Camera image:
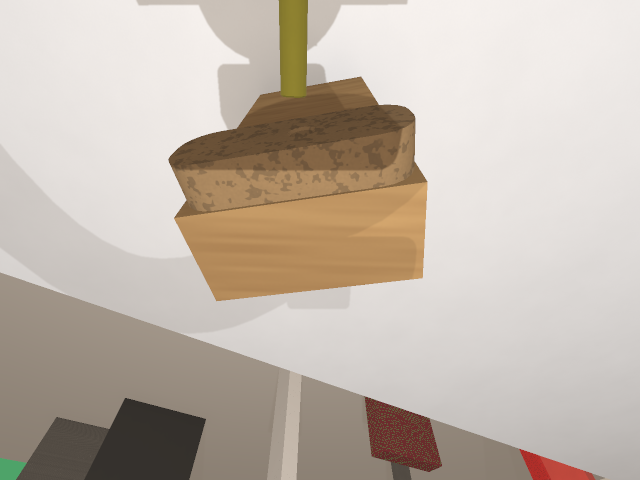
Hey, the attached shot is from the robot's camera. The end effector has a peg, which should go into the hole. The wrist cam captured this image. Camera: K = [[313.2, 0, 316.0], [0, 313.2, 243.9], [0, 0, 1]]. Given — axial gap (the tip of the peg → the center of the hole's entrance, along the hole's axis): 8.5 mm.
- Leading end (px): (293, 96)
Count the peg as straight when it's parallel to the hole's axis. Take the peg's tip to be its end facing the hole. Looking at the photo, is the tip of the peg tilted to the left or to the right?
To the left.
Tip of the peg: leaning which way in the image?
Left
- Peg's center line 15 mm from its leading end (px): (293, 12)
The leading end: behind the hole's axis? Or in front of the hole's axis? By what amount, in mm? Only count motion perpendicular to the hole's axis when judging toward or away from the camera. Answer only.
In front, 2.8 mm
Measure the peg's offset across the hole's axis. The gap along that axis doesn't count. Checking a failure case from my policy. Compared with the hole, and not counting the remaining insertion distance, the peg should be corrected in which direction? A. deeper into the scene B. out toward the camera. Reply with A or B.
A
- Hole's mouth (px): (301, 131)
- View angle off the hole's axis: 74 degrees
